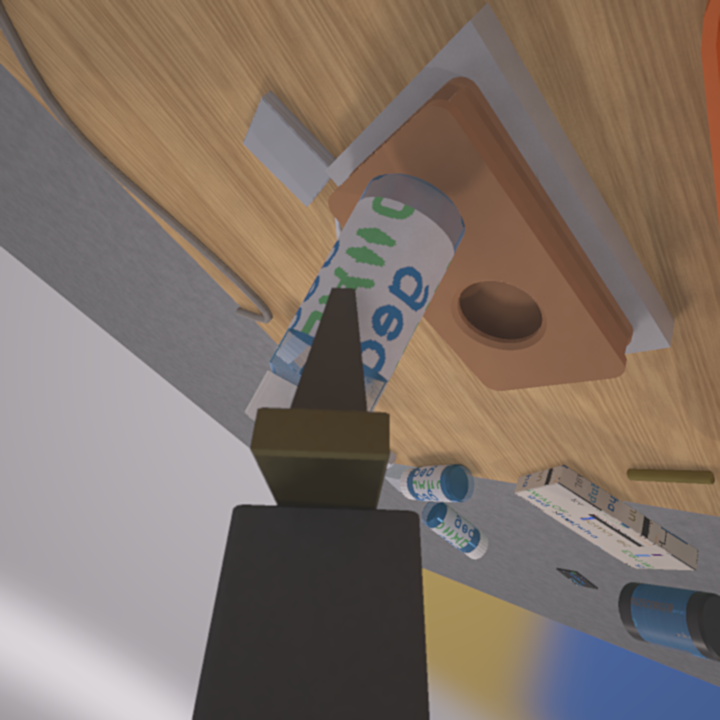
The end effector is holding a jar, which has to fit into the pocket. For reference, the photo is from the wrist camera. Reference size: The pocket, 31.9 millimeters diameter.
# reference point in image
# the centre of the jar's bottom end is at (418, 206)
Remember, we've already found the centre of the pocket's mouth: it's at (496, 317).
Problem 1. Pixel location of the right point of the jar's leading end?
(460, 226)
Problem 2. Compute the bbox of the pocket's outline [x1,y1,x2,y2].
[455, 284, 540, 346]
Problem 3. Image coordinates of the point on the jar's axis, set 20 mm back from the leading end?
(385, 267)
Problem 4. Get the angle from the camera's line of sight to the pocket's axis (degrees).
48 degrees
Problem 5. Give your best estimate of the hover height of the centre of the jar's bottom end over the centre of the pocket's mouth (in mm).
14.6 mm
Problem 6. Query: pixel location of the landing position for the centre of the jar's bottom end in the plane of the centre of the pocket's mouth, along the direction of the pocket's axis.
(437, 179)
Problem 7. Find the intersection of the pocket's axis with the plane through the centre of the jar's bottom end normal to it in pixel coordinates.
(483, 345)
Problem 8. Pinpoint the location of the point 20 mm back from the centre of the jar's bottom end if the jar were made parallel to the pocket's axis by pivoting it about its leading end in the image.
(386, 249)
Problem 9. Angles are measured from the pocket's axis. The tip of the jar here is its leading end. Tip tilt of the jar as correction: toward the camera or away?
As correction, the tip should be tilted 22° away from the camera.
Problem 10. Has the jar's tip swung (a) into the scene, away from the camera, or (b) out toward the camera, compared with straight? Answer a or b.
b
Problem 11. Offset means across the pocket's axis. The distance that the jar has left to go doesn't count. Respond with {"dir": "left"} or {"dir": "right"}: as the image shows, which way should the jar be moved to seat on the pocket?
{"dir": "right"}
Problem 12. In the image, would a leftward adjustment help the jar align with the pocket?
No
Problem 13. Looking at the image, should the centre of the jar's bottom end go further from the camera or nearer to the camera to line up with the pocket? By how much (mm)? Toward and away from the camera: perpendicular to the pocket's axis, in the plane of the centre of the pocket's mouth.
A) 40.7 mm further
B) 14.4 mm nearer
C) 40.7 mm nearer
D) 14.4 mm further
A
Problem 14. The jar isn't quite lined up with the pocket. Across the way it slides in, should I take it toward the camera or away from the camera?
away
